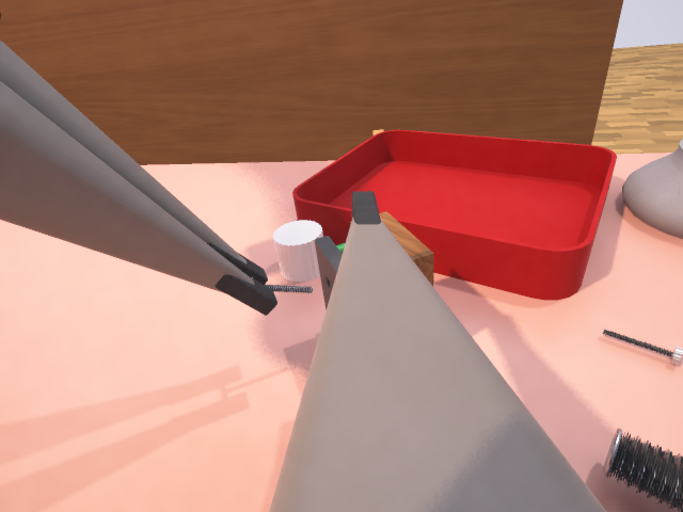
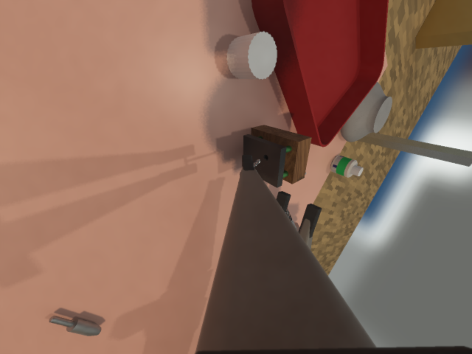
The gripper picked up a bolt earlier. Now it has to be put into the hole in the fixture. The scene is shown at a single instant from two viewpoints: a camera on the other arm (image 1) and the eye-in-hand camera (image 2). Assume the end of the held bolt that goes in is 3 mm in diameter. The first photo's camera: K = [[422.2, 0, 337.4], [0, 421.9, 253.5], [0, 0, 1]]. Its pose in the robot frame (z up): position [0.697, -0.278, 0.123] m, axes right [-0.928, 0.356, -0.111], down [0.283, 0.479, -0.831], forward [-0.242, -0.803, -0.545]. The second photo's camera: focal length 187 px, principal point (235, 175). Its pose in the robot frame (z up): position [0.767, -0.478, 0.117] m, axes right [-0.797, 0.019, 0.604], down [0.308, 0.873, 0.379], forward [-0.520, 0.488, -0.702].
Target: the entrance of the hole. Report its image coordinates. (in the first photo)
(328, 282)

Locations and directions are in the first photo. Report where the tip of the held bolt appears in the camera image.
(311, 290)

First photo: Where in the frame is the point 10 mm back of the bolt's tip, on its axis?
(288, 289)

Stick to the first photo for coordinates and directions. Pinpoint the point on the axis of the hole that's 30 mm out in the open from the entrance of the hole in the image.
(257, 305)

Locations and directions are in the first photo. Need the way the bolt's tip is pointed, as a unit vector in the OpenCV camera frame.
[0.89, 0.08, 0.45]

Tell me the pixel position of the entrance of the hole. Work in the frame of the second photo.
(265, 157)

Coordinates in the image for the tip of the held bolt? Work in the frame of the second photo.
(258, 160)

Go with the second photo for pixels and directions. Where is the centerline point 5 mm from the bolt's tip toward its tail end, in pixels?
(256, 163)

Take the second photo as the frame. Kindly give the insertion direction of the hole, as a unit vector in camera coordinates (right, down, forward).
[0.80, -0.31, 0.52]

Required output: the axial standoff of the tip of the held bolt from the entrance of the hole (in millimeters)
7.6

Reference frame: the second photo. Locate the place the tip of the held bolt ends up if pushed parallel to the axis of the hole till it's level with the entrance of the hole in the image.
(265, 158)

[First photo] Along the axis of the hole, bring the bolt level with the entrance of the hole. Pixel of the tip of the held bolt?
(328, 284)

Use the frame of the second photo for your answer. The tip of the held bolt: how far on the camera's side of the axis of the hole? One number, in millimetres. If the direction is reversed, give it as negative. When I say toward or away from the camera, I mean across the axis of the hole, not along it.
-0.8

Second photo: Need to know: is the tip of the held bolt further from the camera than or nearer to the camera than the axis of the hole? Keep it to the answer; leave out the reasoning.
further

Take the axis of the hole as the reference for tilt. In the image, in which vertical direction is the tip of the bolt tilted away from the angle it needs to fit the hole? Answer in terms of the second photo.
Up

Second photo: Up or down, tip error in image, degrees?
Up 13°

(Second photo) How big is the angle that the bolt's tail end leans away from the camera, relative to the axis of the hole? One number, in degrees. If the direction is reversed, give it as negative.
-21

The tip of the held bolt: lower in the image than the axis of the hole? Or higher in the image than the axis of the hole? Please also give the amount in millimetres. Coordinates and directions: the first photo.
0.9 mm lower
